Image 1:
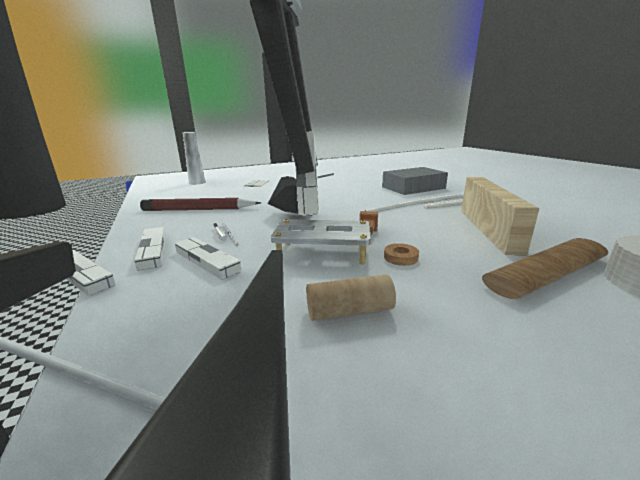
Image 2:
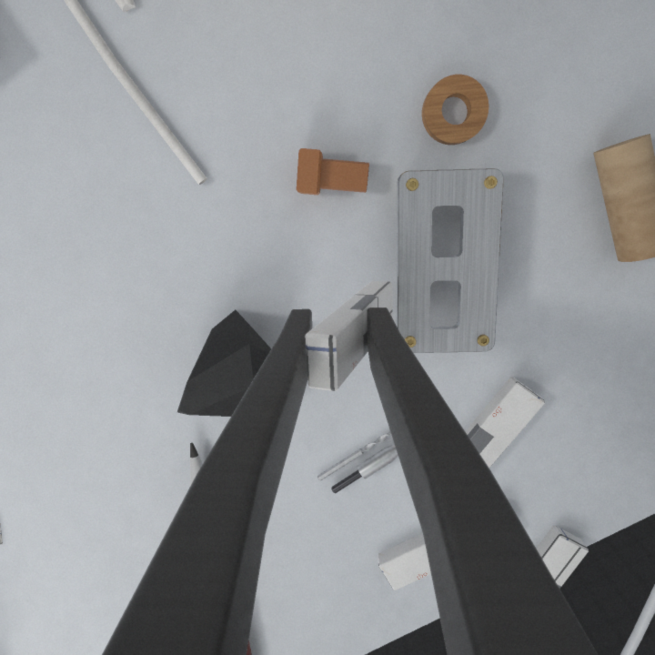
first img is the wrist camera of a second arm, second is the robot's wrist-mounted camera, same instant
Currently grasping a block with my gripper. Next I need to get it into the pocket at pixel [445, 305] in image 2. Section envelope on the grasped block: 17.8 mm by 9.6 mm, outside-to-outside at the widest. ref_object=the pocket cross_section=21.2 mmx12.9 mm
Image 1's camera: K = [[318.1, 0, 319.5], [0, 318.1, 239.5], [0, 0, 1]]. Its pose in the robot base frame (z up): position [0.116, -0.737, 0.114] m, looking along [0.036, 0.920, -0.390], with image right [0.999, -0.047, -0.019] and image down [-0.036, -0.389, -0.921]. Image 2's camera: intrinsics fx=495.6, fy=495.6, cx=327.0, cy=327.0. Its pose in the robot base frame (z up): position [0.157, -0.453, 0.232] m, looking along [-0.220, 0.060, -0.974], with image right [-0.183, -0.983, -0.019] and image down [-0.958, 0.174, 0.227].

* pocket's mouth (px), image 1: (301, 227)
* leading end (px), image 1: (309, 214)
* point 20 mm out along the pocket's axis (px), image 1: (300, 204)
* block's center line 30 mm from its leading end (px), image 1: (307, 181)
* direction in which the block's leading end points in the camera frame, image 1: [0.06, 1.00, 0.05]
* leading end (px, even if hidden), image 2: (381, 301)
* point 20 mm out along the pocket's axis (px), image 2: (456, 314)
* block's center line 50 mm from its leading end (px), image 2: (344, 339)
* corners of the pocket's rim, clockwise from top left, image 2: (430, 281), (461, 280), (459, 328), (429, 329)
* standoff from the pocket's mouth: 2.1 mm
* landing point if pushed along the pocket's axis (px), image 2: (381, 300)
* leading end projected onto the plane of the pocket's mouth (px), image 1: (309, 217)
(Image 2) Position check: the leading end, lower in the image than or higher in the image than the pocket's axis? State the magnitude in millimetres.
higher, 1.9 mm
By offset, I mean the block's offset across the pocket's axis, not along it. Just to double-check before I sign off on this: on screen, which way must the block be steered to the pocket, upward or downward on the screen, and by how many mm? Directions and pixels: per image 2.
Downward, 1.9 mm
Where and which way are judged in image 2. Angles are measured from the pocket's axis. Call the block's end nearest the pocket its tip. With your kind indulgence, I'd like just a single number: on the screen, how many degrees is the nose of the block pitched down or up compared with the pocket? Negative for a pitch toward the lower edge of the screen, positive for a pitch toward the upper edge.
+5°
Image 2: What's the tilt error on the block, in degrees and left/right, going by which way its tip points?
19° right
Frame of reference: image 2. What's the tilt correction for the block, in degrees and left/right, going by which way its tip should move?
19° left
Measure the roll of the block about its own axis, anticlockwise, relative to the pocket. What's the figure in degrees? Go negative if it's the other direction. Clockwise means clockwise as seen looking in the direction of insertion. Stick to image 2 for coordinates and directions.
0
